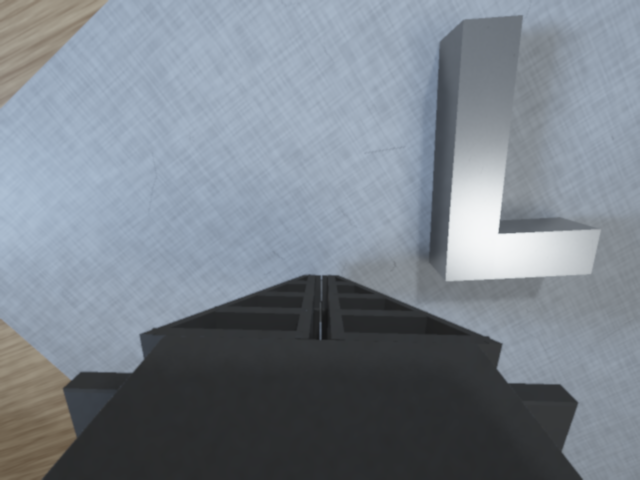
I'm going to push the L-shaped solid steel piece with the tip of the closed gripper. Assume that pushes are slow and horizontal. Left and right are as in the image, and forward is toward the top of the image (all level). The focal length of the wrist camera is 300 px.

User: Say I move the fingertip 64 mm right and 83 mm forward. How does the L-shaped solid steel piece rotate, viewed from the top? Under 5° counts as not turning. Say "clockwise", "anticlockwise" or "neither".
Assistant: clockwise
